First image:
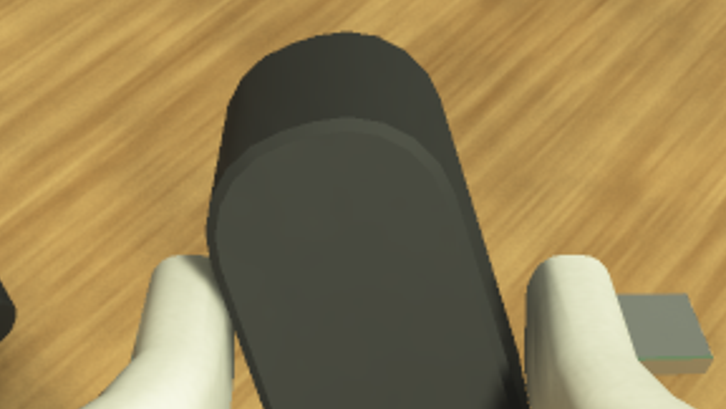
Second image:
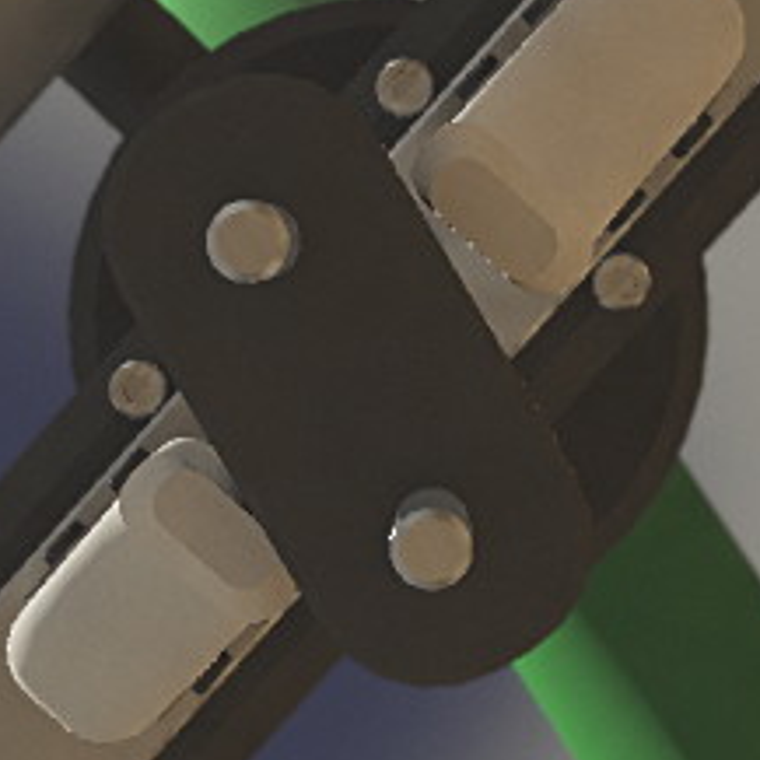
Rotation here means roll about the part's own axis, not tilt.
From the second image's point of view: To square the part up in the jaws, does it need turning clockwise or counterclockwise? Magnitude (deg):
Counterclockwise, 17°
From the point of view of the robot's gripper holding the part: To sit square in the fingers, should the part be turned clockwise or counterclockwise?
Clockwise
